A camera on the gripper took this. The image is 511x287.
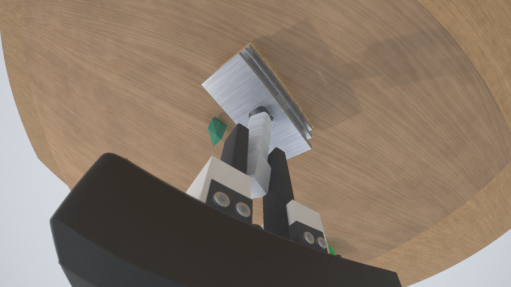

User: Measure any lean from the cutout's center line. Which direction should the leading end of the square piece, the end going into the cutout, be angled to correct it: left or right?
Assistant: right
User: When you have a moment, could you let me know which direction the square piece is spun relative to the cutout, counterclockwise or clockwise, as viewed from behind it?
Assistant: Clockwise
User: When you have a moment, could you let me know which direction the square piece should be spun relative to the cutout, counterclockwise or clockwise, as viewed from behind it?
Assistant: Counterclockwise
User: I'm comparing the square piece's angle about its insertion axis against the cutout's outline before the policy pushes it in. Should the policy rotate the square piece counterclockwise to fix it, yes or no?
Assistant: Yes.
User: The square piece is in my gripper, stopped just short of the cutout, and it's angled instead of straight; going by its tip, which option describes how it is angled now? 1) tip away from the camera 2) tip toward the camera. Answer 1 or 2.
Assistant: 2
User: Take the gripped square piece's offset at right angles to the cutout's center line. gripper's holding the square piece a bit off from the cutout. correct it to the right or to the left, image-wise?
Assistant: to the left
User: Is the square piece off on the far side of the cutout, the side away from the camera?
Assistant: No
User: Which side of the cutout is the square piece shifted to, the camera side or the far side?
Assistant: The camera side, 1.9 mm.
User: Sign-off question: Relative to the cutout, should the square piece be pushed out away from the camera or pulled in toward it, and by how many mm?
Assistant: Out away from the camera, 1.9 mm
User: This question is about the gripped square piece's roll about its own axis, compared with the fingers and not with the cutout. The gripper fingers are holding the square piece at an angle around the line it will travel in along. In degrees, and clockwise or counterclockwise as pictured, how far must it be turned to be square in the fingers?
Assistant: 28.6 degrees, counterclockwise
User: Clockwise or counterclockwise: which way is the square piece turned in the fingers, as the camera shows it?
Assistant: clockwise
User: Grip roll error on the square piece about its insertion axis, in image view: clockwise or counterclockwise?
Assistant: clockwise
